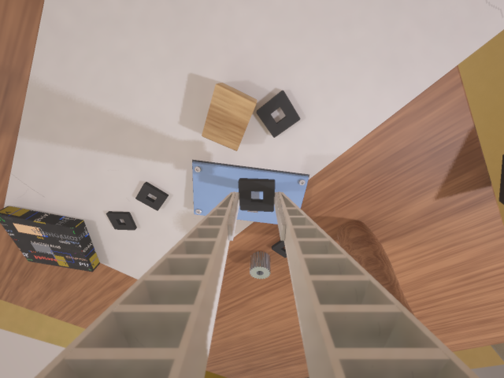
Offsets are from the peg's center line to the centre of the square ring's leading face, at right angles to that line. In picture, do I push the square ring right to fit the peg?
No
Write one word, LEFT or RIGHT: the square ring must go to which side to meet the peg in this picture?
LEFT
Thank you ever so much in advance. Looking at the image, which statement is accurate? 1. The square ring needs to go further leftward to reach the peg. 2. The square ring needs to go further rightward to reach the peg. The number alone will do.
1
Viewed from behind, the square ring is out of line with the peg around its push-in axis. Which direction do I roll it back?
Clockwise
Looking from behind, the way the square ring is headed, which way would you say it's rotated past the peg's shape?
Counterclockwise.
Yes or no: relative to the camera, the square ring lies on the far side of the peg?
No
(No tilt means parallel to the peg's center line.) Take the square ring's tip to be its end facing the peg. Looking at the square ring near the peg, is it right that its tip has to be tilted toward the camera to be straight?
No
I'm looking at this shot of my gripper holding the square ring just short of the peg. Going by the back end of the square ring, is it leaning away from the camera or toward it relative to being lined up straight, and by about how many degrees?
Away from the camera, 5.0°
